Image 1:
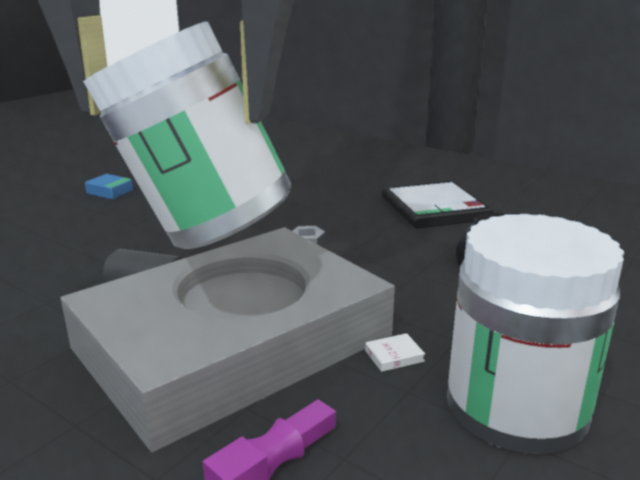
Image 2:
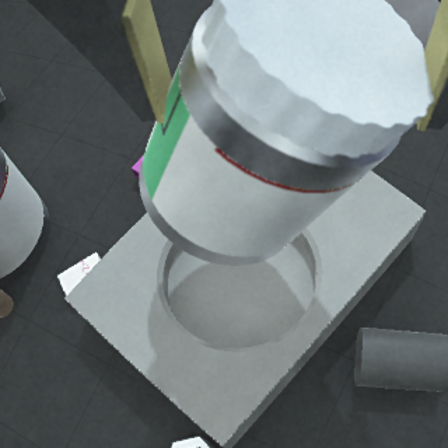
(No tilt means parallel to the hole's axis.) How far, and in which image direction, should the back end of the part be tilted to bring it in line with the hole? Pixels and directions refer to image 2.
24° to the left
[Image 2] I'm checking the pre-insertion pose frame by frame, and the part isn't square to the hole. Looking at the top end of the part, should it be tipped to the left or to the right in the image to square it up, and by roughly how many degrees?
To the left, about 24°
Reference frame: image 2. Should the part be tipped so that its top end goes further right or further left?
left
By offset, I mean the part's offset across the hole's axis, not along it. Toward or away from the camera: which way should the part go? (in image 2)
Toward the camera
